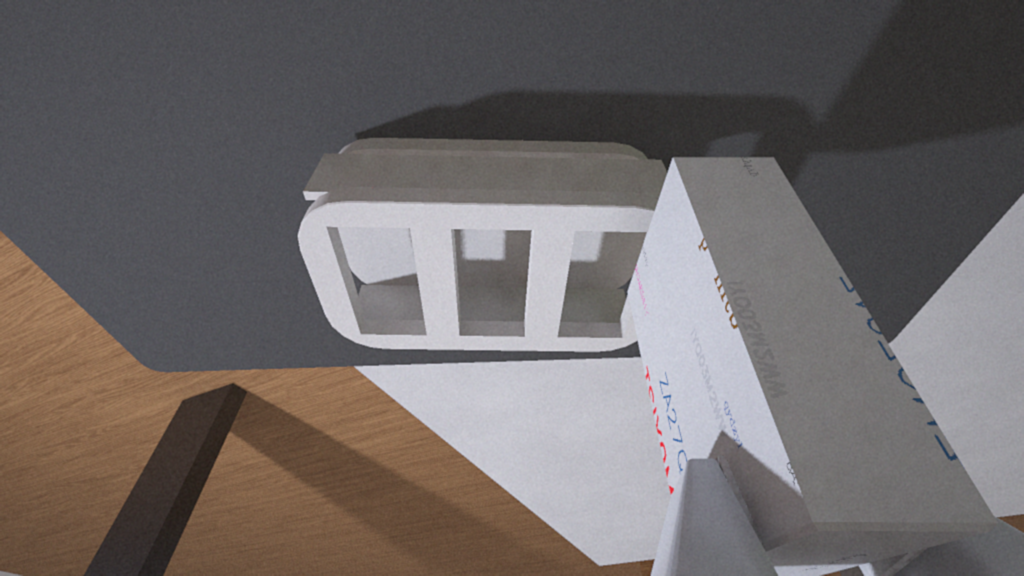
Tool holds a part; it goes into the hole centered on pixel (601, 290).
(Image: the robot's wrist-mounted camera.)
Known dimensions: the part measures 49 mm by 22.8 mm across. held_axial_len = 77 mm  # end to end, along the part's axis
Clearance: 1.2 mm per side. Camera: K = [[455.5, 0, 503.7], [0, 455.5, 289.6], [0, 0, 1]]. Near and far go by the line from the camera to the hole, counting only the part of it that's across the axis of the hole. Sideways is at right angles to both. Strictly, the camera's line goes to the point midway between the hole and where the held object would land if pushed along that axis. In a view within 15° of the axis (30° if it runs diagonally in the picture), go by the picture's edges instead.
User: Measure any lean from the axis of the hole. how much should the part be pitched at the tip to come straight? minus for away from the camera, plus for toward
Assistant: -5°

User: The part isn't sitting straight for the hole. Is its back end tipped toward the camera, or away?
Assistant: Away

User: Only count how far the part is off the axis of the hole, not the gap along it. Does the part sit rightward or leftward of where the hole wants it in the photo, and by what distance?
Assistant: Rightward, 29.0 mm

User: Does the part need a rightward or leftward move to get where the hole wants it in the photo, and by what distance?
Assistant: Leftward, 29.0 mm

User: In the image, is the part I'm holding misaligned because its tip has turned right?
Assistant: Yes

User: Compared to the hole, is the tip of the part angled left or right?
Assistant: Right.

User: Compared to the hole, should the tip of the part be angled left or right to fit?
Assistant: Left.

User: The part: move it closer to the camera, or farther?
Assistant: Farther
